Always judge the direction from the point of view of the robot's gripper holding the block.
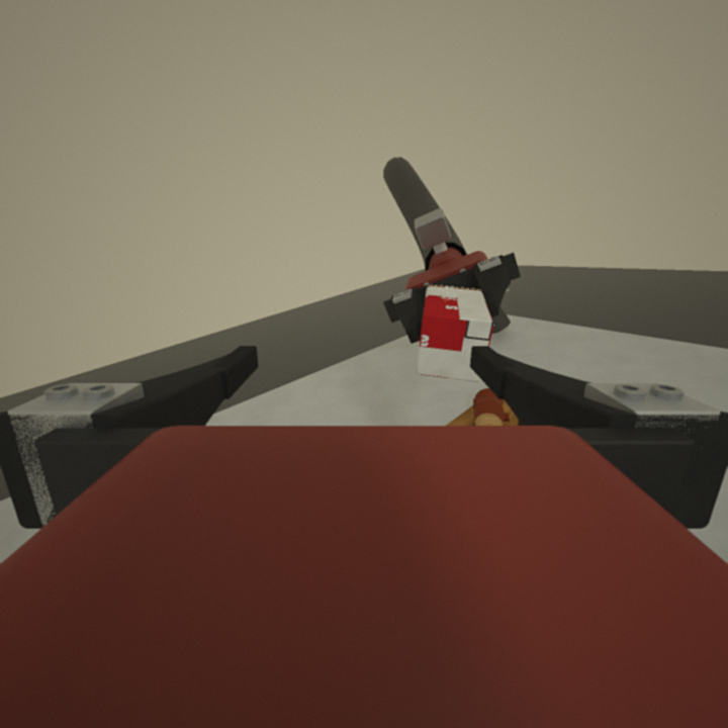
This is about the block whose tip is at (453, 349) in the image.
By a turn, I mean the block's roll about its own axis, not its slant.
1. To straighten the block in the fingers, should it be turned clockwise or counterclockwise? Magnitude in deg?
clockwise, 27 deg

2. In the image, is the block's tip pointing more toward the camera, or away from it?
toward
